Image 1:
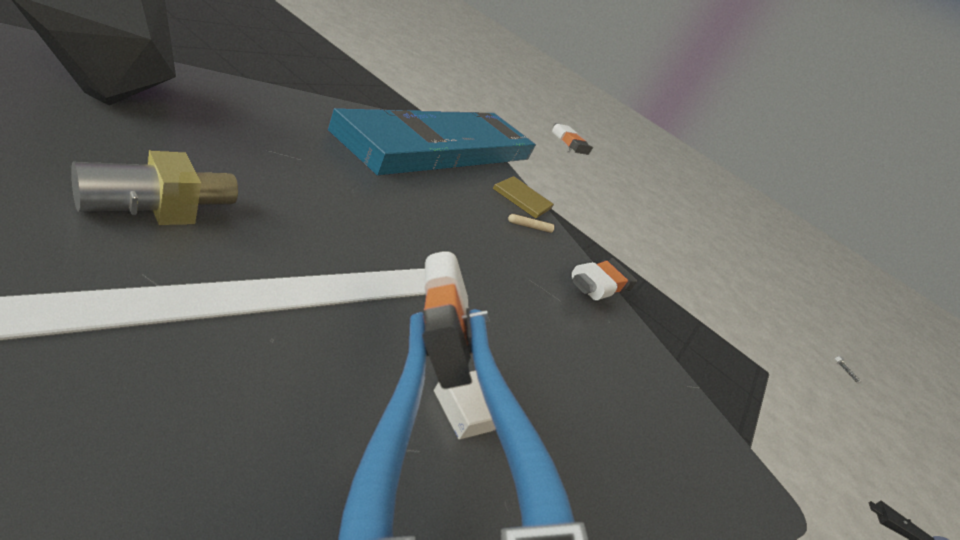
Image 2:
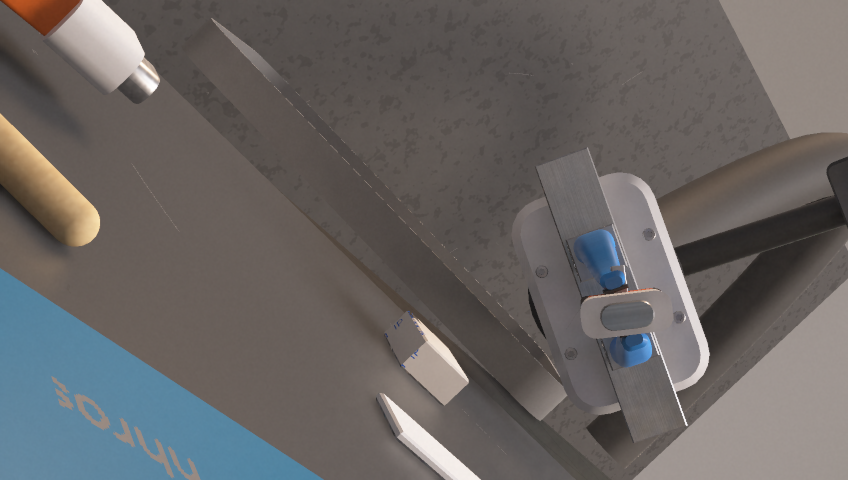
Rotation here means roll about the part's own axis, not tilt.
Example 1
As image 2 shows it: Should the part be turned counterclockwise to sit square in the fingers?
yes

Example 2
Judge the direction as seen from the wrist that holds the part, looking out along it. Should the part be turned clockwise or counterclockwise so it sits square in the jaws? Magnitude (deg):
clockwise, 12 degrees

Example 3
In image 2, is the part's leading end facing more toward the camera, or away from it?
toward

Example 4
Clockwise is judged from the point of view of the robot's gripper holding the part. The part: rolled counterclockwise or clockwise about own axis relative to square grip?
counterclockwise
